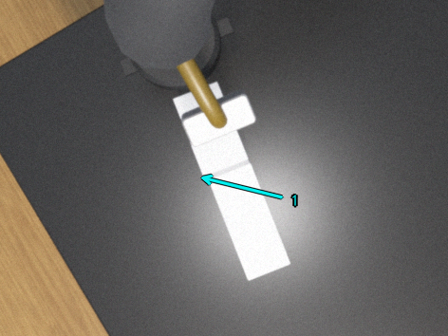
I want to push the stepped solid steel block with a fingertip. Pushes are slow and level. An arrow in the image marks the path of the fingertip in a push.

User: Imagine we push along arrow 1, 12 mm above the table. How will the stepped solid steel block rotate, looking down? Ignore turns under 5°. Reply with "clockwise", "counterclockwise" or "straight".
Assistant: clockwise

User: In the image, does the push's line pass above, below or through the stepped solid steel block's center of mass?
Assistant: Below it

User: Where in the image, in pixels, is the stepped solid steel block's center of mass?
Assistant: [221, 154]

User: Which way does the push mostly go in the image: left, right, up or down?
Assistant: left

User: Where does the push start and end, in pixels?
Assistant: From [281, 197] to [203, 177]
